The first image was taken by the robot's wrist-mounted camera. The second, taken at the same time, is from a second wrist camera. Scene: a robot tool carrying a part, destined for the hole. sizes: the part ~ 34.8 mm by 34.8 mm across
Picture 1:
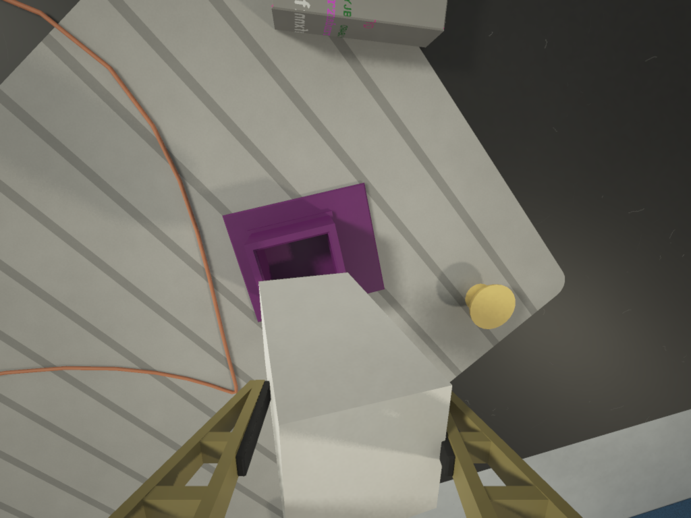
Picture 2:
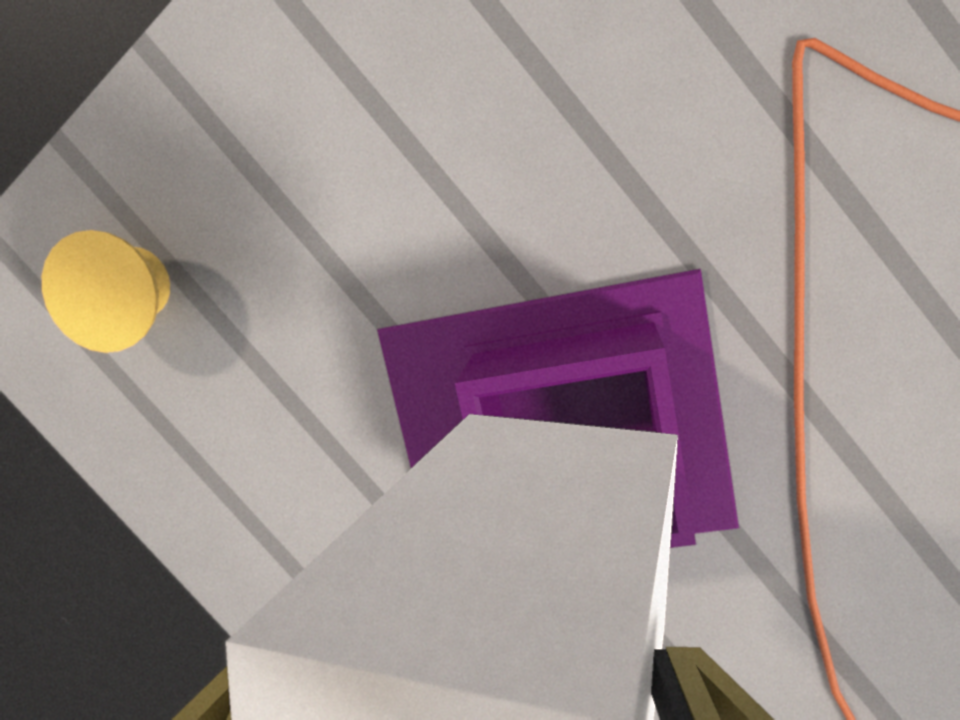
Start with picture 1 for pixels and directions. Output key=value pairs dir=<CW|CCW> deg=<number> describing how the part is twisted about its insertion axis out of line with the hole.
dir=CW deg=12
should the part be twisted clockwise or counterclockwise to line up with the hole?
counterclockwise
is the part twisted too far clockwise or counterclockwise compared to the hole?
clockwise
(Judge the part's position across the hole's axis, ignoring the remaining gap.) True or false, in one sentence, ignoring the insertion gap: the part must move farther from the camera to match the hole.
False, it must not move farther from the camera.
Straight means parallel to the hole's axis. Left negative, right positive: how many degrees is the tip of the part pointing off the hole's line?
-9°
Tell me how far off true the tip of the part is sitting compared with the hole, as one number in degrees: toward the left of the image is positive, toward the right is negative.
9°
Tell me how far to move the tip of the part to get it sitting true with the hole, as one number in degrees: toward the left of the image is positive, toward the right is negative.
-9°
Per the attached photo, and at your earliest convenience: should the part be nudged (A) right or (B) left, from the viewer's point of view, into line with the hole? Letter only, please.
B
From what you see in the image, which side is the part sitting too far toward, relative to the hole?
The right
